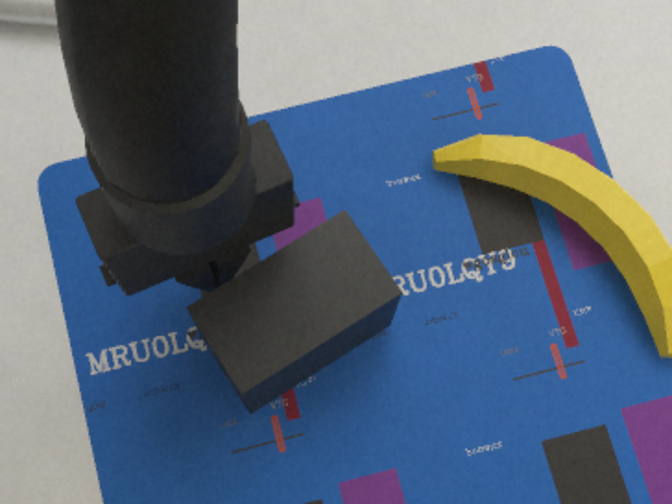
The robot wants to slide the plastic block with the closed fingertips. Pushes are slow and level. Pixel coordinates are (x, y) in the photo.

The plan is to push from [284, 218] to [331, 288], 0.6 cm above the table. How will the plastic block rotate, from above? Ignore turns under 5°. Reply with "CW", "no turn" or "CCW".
CW
